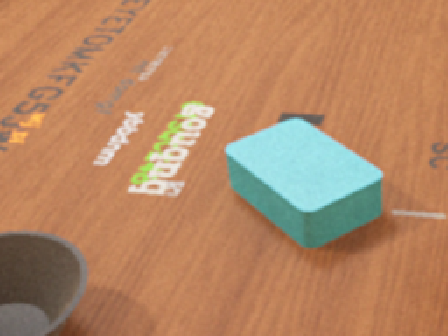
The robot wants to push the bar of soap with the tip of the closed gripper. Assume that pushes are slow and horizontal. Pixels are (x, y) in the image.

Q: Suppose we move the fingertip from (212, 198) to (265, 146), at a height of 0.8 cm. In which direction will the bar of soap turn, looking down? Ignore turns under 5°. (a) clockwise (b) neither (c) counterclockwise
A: a
